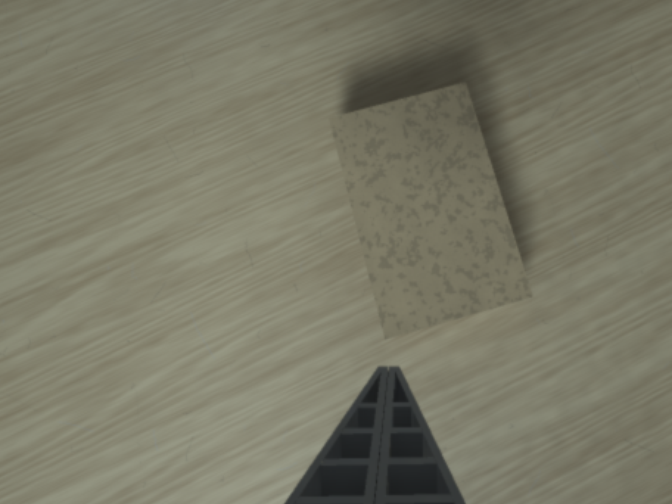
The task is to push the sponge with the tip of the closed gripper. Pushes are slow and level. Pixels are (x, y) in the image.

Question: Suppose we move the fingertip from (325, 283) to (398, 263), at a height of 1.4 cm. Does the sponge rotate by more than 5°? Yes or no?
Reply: Yes
